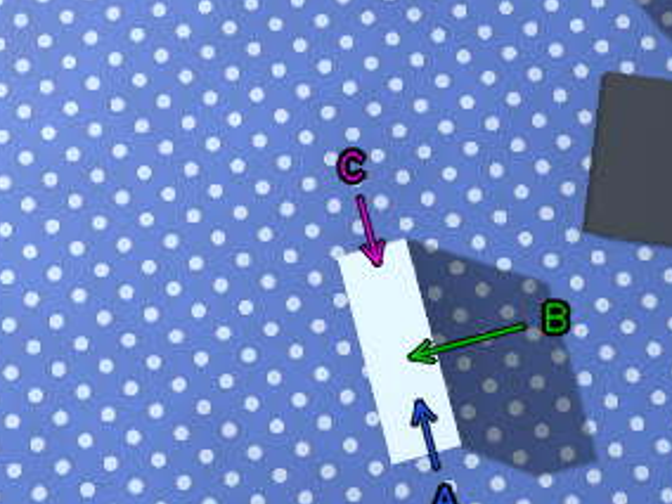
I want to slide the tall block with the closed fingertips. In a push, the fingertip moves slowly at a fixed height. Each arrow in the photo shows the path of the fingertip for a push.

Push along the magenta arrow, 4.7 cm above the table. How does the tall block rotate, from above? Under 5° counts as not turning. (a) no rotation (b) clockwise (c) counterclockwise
a
